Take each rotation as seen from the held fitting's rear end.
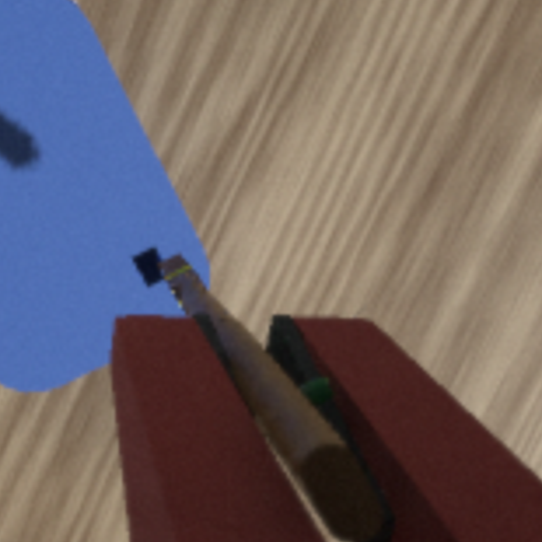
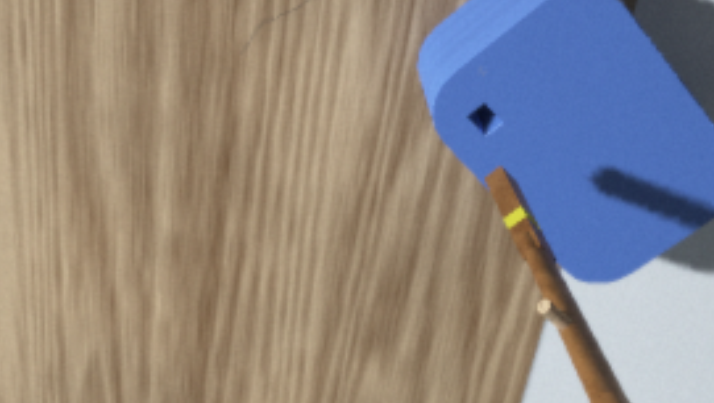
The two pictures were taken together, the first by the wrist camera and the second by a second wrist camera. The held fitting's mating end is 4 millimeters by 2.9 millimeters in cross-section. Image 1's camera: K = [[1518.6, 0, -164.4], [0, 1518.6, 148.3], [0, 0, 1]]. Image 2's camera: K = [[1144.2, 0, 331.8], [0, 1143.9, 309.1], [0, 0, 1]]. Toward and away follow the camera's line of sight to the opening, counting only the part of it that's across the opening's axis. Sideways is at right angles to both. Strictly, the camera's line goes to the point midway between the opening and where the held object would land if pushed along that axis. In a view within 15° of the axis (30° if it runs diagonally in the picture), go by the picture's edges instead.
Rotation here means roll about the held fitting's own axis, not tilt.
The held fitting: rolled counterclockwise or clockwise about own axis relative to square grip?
counterclockwise
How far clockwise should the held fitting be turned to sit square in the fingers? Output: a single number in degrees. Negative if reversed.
29
